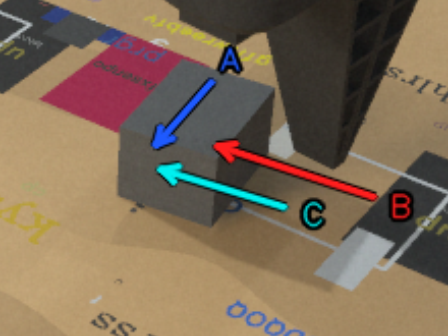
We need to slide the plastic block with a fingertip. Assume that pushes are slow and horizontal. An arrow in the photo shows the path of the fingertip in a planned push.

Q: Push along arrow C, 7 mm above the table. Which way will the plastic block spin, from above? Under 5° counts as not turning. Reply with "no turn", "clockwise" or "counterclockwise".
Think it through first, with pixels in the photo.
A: The push goes from (284, 207) to (161, 169).
In the photo, it goes mostly left.
The center of mass is at (196, 141). Projected to the push's height, it's at (195, 155).
The push's line passes below the center of mass.
Pushing left, below the center of mass, turns it clockwise.
Answer: clockwise
